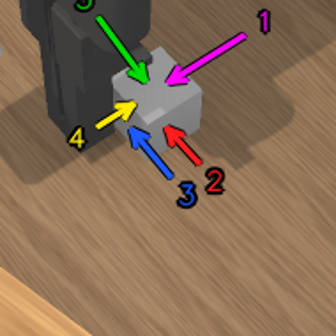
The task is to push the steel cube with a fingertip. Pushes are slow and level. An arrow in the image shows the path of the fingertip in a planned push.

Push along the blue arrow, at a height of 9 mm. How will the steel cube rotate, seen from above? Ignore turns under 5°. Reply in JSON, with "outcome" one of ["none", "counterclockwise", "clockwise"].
{"outcome": "clockwise"}
